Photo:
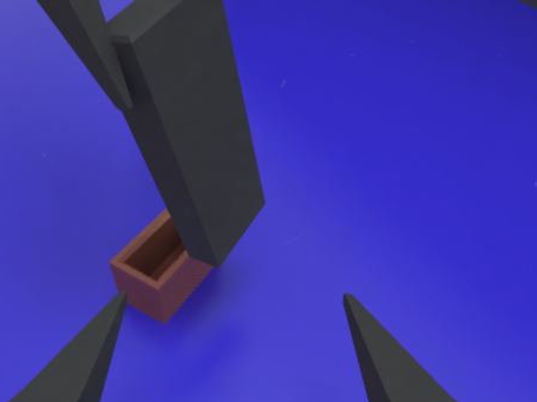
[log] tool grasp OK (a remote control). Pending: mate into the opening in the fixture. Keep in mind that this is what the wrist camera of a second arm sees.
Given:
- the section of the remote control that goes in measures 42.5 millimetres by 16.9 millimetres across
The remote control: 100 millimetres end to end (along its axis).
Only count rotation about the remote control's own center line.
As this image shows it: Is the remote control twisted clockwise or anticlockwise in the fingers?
clockwise

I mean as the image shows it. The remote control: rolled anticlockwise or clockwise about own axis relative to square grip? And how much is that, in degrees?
3 degrees clockwise

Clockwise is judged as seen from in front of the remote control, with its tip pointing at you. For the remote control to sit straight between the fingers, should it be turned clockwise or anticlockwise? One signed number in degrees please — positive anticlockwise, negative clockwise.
-3
